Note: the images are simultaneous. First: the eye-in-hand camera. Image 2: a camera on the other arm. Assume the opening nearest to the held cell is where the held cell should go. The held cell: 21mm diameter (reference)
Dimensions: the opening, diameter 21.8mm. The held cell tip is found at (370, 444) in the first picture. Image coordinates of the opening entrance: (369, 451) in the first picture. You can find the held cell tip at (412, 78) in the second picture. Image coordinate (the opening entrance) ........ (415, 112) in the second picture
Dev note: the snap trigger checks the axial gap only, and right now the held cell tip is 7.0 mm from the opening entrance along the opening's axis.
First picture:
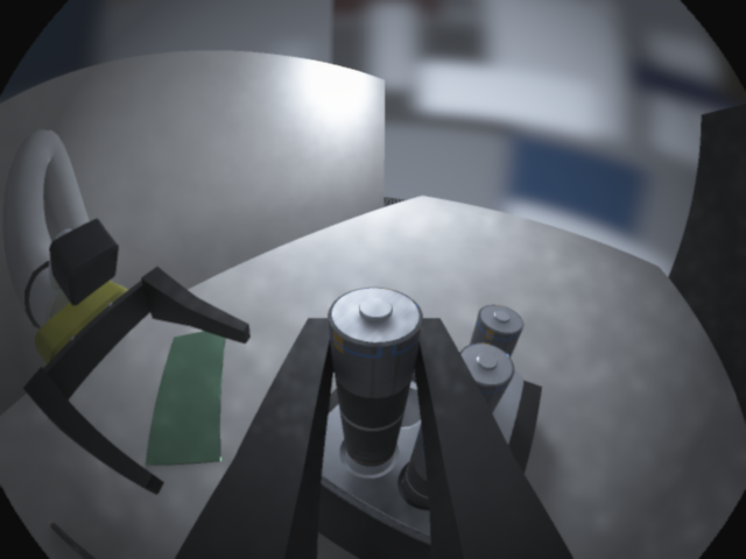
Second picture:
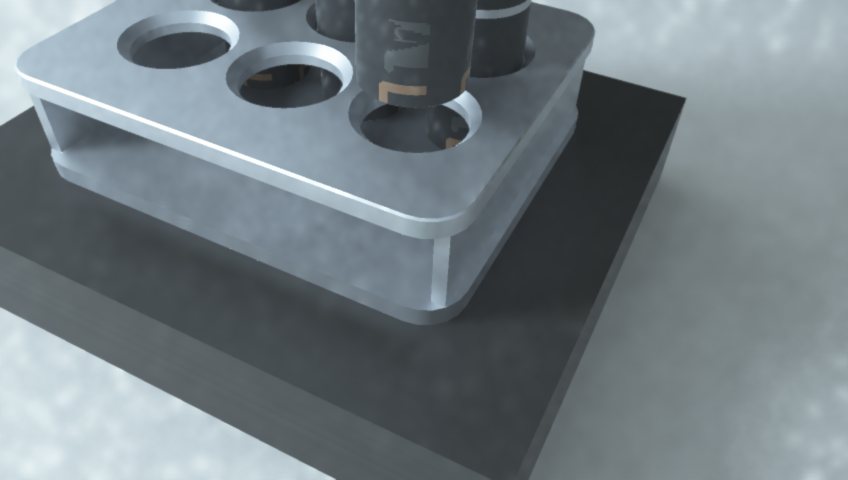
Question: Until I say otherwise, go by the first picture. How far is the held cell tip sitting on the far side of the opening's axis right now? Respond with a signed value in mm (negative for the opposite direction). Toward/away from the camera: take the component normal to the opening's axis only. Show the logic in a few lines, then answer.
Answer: The first picture: bottom at (370, 444), opening at (369, 451)
The second picture: bottom at (412, 78), opening at (415, 112)
Let g be the gap along the axis, d the offset away from the first picture's camera, and s the offset to the right in the first picture
s ≈ 0.7 mm
In the first picture it looks 3.2 mm out along the axis: 0.39 g + 0.92 d - 0.01 s = 3.2
In the second picture it looks 6.1 mm out along the axis: 0.83 g - 0.08 d + 0.55 s = 6.1
Solving: g = 6.9 mm, d = 0.5 mm
Answer: +0.5
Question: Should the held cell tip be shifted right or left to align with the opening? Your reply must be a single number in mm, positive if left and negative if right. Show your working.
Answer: Bottom at (370, 444), opening at (369, 451)
Gap along the axis ≈ 7.0 mm
Pushed straight in, it lands at (370, 450)
Its miss has a component of 1.6 px right
Scale that way ≈ 2.32 px/mm
Offset = 1.6 / 2.32 = 0.7 mm
Answer: +0.7
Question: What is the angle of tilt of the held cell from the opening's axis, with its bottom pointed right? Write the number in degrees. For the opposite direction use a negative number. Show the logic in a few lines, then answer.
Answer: Bottom at (370, 444)
50 mm back along its center line: (373, 370)
If it were straight, that would be at (368, 366)
The difference has a component of 4.5 px right
At about 3.72 px/mm, that's 4.5 / 3.72 = 1.2 mm
Its tail end leans asin(1.2 / 50) = 1° that way, so its bottom points left
Answer: -1
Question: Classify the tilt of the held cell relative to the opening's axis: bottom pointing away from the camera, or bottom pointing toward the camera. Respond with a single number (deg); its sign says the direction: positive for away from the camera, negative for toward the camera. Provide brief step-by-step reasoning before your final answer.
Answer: If it were straight, the held cell would be seen about 25° from end-on
It's seen about 23° from end-on
Its tail end leans 25 - 23 = 2° toward the camera, so its bottom points away from the camera
Answer: +2
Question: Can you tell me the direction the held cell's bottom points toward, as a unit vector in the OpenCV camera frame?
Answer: [-0.03, 0.84, 0.55]
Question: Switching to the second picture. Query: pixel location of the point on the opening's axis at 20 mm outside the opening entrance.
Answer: (417, 14)
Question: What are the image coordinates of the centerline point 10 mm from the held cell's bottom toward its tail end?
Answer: (414, 28)
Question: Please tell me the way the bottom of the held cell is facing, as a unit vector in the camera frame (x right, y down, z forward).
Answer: [-0.05, 0.73, 0.68]
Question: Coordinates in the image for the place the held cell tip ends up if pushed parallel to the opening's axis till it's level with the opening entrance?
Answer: (411, 110)
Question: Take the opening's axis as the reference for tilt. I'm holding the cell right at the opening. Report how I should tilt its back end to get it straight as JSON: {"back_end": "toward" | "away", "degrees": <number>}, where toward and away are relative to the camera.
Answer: {"back_end": "toward", "degrees": 2}
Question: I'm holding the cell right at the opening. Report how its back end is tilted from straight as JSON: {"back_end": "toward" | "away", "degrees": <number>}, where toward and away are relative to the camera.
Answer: {"back_end": "away", "degrees": 2}
